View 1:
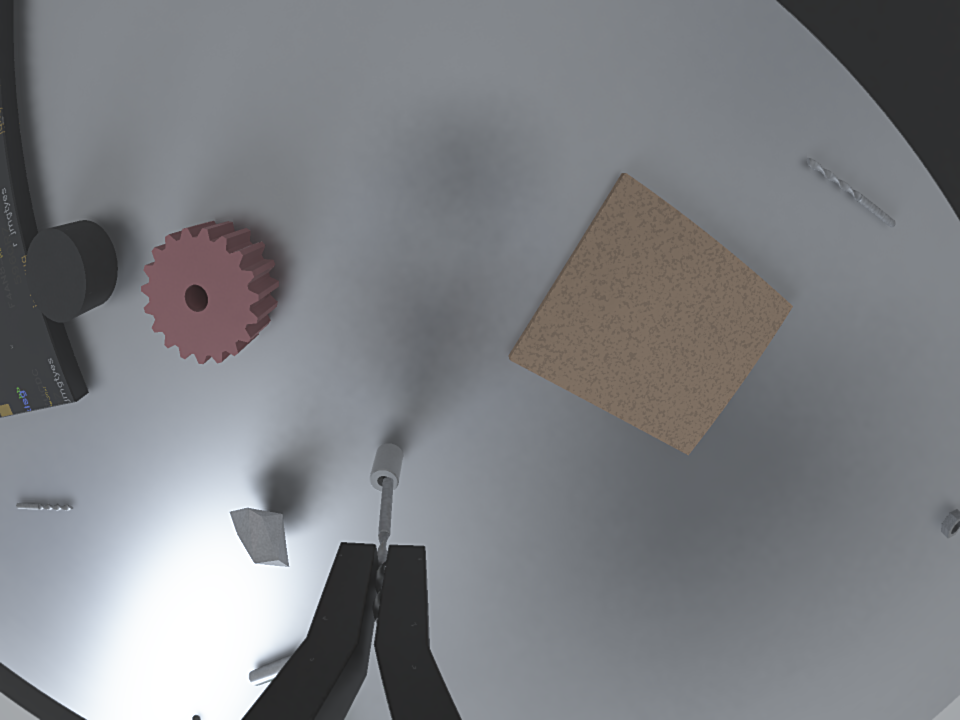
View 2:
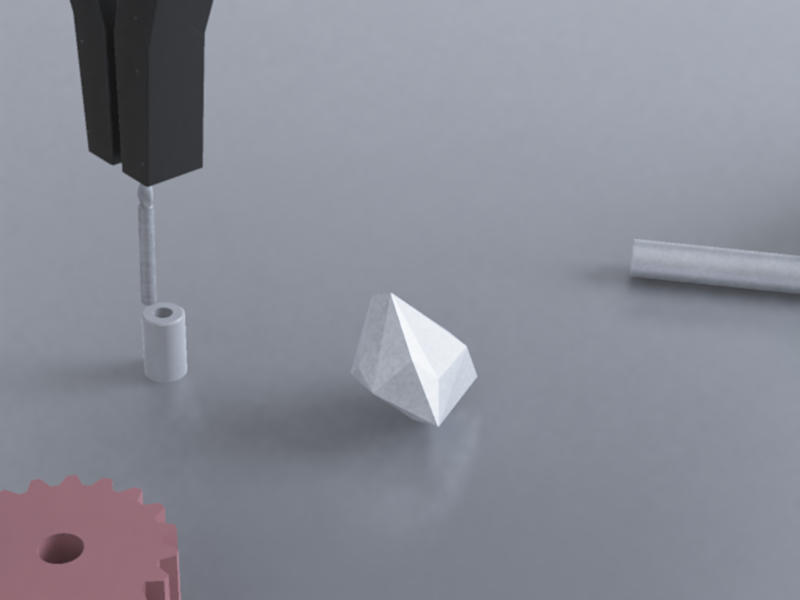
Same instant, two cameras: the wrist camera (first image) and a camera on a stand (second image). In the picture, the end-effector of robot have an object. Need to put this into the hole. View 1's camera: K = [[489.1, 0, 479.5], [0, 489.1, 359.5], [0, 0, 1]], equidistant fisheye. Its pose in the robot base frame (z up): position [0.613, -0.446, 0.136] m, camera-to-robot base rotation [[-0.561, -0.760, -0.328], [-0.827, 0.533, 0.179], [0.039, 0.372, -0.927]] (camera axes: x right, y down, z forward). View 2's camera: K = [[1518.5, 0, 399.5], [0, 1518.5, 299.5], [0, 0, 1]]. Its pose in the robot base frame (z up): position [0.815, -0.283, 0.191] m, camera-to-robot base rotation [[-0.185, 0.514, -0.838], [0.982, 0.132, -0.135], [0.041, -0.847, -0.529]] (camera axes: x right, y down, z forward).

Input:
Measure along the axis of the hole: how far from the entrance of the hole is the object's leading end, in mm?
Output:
2.5 mm
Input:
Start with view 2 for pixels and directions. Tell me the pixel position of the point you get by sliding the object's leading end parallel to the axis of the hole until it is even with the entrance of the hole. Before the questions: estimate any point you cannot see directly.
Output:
(149, 312)
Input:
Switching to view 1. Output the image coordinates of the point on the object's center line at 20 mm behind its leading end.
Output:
(384, 527)
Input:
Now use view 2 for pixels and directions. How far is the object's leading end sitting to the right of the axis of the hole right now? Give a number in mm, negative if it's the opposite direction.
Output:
-2.9
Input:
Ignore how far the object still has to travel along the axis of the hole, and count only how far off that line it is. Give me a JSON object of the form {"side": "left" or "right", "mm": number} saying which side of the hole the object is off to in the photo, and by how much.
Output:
{"side": "left", "mm": 2.9}
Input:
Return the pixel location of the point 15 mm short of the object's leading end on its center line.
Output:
(146, 238)
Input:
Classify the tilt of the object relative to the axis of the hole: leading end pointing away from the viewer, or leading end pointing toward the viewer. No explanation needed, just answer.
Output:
toward
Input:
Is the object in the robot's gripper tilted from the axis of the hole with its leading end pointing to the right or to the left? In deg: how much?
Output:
left, 1 deg
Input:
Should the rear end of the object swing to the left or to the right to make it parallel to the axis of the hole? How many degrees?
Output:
left, 1 deg
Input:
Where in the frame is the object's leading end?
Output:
(148, 302)
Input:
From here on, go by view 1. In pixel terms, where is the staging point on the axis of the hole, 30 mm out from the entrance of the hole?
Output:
(369, 548)
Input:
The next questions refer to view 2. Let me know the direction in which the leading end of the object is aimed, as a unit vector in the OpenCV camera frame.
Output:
[-0.05, 0.89, 0.45]
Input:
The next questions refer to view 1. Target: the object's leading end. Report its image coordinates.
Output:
(388, 480)
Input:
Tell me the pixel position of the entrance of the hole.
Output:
(383, 481)
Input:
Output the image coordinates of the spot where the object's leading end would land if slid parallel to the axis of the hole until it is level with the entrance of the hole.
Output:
(389, 475)
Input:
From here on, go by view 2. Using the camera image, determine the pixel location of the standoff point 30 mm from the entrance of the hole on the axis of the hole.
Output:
(156, 188)
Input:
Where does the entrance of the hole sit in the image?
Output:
(162, 312)
